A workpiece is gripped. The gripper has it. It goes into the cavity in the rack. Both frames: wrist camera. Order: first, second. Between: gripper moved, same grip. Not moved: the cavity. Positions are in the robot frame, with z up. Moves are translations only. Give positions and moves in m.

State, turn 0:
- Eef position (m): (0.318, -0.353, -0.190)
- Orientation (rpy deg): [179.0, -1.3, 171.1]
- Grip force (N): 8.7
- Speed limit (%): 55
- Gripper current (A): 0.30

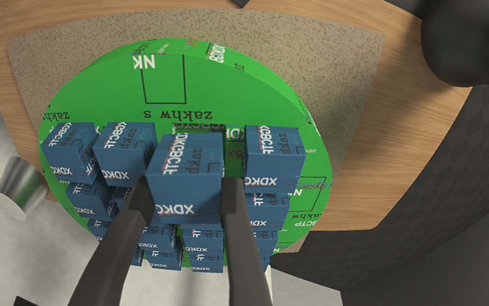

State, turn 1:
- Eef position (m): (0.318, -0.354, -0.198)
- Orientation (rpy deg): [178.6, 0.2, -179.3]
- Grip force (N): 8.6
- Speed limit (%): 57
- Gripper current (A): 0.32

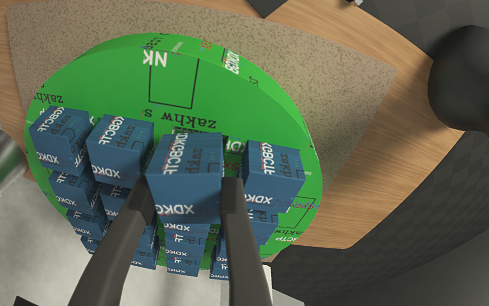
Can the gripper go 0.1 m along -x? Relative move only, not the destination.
(-0.100, 0.000, 0.000)
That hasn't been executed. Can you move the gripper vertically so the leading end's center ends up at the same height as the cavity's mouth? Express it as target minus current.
(0.000, 0.000, -0.013)
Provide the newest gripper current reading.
0.32 A
